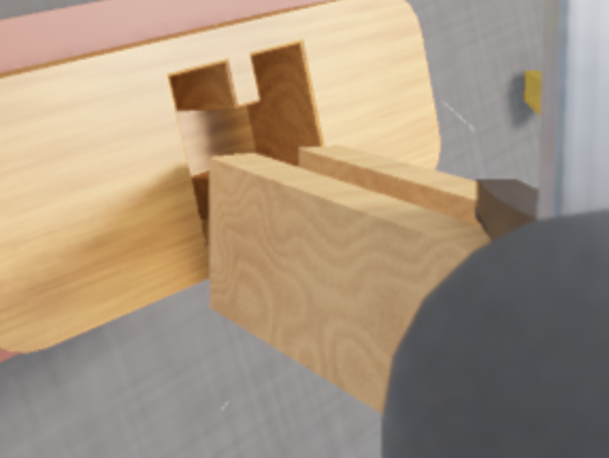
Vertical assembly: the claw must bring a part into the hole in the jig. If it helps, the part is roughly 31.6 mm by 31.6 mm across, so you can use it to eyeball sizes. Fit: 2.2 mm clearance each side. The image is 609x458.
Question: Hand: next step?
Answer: Tilt the part's rear end 10 degrees up in the image and 7 degrees away from the camera, pivoting on its tip. Turn it 10 degrees counterclockwise, as seen from its rear end. Shift the part 18 mm up in the image and 2 mm towards the camera. Then guide it straight in.
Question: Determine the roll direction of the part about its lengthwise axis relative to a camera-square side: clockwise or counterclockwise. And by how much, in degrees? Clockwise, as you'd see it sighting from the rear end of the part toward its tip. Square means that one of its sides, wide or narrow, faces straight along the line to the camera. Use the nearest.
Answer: 26 degrees counterclockwise
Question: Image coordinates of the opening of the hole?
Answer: (256, 140)
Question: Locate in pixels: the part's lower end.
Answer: (275, 224)
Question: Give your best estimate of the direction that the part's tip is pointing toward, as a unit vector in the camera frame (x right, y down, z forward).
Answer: [-0.54, -0.17, 0.82]
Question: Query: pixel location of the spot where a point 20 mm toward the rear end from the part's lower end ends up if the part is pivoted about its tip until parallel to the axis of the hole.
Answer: (339, 229)
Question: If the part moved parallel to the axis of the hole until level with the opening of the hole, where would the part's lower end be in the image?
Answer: (259, 222)
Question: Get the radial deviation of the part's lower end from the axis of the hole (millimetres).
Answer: 18
